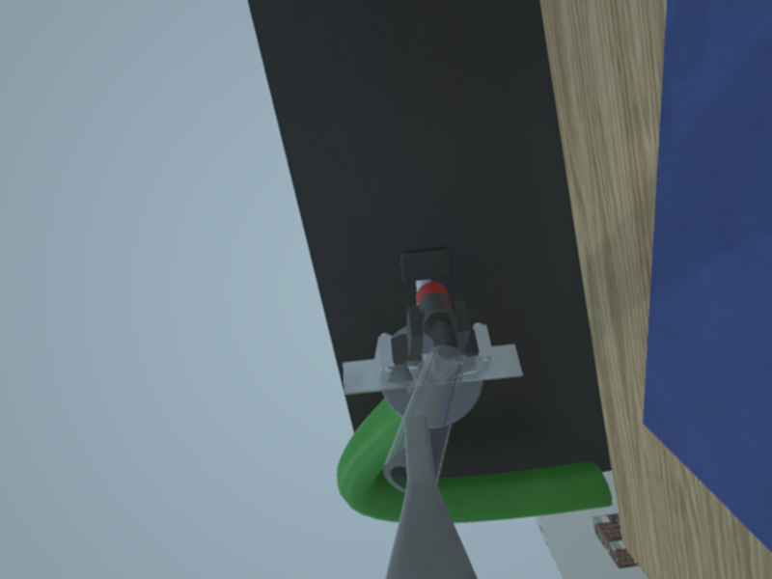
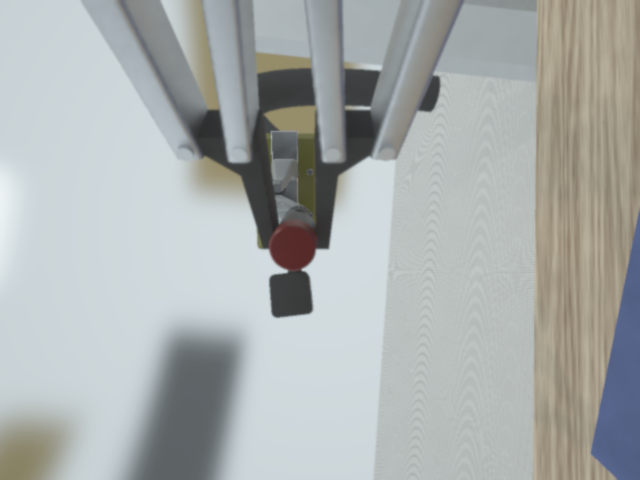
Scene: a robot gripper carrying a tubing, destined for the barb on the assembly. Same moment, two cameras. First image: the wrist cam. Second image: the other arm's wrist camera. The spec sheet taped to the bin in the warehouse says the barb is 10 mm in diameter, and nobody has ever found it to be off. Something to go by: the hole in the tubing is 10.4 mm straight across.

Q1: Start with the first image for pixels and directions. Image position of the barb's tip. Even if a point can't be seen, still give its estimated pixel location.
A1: (448, 351)
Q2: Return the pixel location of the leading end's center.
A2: (446, 359)
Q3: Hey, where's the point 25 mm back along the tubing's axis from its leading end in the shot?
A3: (430, 411)
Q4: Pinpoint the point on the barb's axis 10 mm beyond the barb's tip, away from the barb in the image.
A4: (453, 368)
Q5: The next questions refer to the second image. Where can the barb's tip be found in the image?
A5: (300, 221)
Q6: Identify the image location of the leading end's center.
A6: (297, 219)
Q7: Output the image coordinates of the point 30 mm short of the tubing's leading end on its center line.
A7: (281, 209)
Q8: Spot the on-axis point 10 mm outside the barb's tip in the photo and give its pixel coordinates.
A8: (301, 217)
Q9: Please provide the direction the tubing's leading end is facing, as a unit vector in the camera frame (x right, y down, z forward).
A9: [0.37, 0.22, -0.90]
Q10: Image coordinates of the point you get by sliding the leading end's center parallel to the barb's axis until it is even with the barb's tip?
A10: (297, 221)
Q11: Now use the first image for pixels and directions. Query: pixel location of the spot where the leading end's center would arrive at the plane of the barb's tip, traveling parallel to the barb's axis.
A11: (444, 351)
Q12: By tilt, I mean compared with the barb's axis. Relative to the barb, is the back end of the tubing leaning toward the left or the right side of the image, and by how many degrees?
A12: Toward the left side, 21.7 degrees
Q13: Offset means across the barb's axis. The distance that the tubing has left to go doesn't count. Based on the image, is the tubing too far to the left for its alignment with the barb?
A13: Yes
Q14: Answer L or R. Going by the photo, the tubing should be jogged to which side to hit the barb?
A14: R
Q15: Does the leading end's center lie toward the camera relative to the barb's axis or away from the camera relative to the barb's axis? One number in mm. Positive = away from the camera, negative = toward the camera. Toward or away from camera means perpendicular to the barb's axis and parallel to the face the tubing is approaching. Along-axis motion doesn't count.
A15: -0.5
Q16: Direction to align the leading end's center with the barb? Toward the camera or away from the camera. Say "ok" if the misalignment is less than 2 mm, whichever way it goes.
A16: ok
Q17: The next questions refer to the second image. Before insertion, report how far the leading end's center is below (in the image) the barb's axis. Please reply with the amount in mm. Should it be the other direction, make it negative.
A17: +0.3
